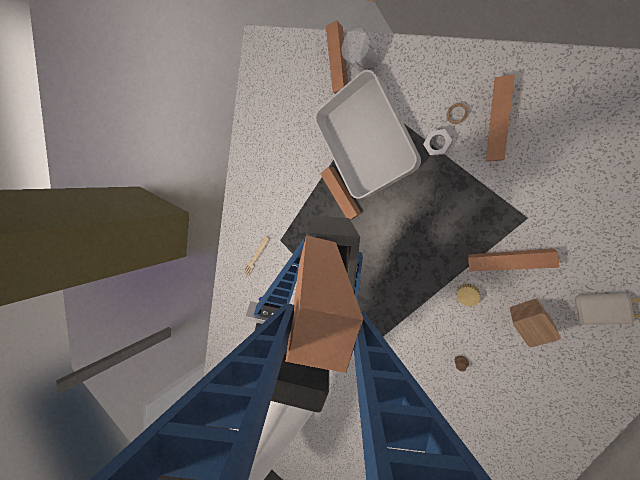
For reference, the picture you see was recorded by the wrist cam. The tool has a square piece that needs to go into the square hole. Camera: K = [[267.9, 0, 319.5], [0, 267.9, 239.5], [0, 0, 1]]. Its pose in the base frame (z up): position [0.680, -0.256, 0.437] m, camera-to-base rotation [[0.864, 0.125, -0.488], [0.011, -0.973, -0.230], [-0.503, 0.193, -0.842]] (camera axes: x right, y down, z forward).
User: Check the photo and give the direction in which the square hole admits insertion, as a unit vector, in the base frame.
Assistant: [-0.49, 0.00, -0.87]
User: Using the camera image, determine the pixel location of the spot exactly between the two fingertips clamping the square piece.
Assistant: [323, 316]
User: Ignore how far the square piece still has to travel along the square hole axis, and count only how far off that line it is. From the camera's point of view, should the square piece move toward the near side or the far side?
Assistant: Toward the far side.
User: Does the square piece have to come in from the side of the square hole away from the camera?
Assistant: No
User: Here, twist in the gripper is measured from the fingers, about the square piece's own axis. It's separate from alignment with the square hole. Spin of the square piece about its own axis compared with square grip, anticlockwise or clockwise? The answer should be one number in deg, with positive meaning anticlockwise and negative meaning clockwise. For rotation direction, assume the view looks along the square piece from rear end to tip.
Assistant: -9
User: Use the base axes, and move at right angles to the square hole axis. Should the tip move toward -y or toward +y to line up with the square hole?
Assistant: -y
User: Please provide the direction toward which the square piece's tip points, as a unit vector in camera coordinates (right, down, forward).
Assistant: [-0.03, -0.23, 0.97]
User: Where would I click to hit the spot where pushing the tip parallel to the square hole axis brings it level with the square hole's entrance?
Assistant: [317, 251]
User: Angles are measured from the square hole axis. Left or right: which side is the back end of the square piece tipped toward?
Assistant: Right
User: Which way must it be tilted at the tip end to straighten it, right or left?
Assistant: right
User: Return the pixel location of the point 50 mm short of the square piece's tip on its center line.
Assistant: [319, 282]
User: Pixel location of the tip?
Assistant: [317, 253]
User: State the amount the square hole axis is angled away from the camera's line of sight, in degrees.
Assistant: 18°
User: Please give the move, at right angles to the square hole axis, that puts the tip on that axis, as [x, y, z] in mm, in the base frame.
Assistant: [9.3, -6.2, -5.2]
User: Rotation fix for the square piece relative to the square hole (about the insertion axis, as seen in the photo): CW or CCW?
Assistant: CCW
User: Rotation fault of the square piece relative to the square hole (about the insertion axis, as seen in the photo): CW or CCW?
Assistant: CW
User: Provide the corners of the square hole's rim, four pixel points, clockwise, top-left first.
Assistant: [318, 243], [350, 246], [347, 276], [316, 274]
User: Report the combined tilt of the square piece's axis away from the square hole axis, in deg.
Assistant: 3°
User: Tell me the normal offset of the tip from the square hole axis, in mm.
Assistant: 12.3 mm
